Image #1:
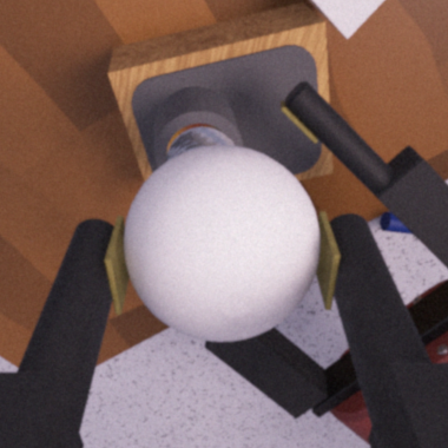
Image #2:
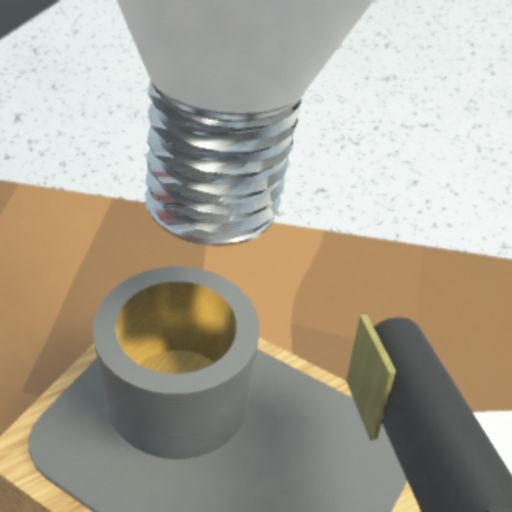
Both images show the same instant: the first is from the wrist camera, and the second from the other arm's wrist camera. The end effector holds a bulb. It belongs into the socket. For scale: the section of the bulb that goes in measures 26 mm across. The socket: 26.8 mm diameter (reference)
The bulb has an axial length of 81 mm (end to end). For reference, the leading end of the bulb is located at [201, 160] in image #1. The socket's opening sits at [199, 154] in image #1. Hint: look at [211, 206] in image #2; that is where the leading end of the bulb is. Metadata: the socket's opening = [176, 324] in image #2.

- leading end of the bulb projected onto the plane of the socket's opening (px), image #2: [206, 298]
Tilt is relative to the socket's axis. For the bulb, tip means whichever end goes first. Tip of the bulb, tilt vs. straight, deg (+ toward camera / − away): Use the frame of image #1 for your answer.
-4°
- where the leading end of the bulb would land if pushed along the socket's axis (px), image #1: [196, 130]
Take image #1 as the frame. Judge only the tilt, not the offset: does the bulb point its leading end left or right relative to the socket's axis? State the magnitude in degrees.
2 degrees left
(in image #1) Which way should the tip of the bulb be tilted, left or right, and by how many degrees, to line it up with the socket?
Right, 2 degrees
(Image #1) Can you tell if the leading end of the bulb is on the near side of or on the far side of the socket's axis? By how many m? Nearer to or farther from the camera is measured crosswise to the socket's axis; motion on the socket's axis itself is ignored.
0.0105 m to the near side
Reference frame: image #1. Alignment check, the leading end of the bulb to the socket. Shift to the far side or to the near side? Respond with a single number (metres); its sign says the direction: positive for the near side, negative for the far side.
-0.0105
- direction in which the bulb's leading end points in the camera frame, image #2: [-0.05, 0.61, 0.79]
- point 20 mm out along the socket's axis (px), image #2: [175, 257]
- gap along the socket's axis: 0.0258 m
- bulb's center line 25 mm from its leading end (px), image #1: [209, 190]
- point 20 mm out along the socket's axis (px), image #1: [203, 178]
